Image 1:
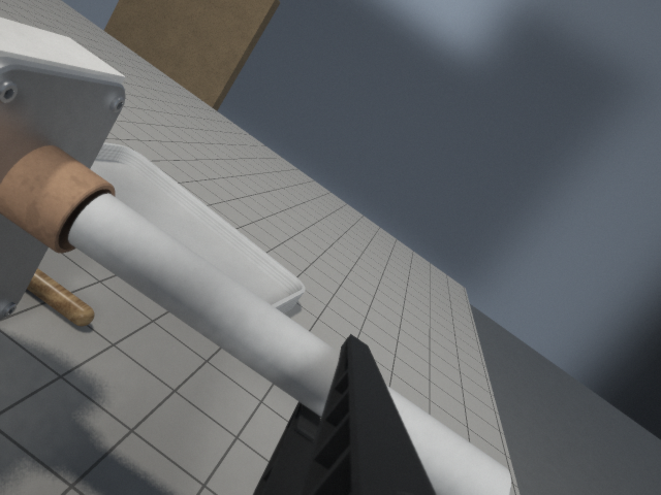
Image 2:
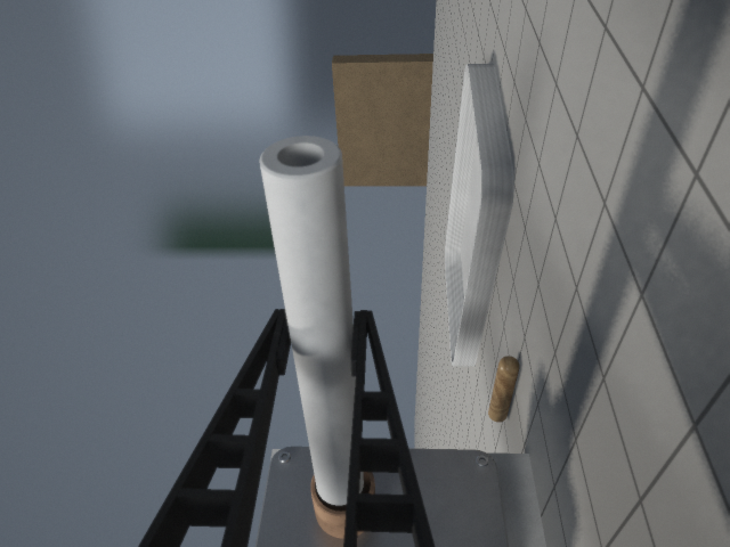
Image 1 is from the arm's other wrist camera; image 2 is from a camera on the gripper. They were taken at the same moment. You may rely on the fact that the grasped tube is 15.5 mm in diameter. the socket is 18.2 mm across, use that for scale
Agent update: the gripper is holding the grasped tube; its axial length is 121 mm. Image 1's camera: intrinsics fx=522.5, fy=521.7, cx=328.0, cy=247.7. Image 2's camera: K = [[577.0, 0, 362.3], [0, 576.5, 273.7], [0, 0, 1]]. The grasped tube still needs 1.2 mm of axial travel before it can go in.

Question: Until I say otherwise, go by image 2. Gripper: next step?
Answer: It's lined up and straight, so push it straight in.
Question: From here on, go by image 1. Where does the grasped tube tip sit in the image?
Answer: (91, 219)
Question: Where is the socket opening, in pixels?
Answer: (86, 219)
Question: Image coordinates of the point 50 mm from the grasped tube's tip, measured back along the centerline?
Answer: (258, 334)
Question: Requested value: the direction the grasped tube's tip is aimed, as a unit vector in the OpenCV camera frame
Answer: [-0.82, -0.57, -0.01]
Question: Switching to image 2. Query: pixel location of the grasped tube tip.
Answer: (340, 482)
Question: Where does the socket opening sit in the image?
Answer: (342, 484)
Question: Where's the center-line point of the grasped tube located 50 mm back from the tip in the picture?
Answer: (328, 388)
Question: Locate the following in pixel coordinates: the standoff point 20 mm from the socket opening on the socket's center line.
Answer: (338, 451)
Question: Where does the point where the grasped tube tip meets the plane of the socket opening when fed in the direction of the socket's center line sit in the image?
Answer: (340, 484)
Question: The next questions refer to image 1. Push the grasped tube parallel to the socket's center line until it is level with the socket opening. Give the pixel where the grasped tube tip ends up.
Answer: (87, 216)
